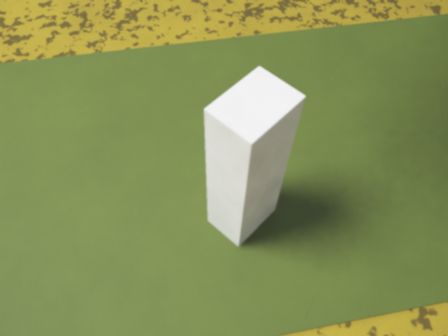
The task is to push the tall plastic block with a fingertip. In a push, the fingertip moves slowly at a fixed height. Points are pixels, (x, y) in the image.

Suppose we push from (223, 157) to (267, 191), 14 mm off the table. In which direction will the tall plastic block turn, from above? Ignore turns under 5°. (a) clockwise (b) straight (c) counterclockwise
a
